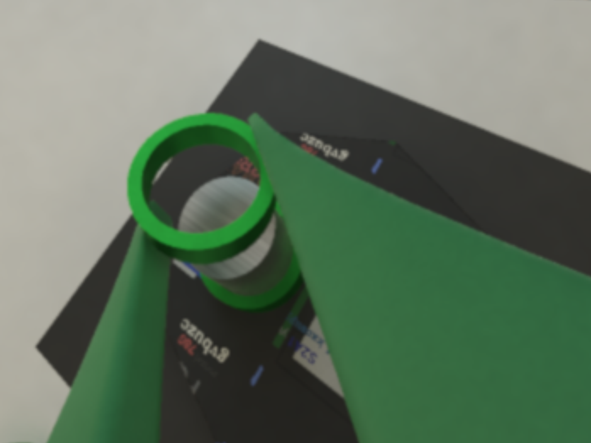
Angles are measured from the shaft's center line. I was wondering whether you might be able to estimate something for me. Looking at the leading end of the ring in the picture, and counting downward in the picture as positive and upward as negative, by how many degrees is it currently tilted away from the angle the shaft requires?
+7.0°

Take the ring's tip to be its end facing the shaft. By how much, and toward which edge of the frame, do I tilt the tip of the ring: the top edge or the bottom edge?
7.0° toward the top edge

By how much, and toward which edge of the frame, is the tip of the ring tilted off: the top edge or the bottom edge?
7.0° toward the bottom edge

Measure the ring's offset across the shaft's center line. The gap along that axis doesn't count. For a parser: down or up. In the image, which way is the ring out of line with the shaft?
up

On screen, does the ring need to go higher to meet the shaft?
No

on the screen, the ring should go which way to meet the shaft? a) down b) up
a

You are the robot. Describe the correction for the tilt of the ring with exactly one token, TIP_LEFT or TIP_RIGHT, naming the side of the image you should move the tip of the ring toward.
TIP_RIGHT

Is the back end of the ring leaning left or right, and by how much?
Right, 11.1°
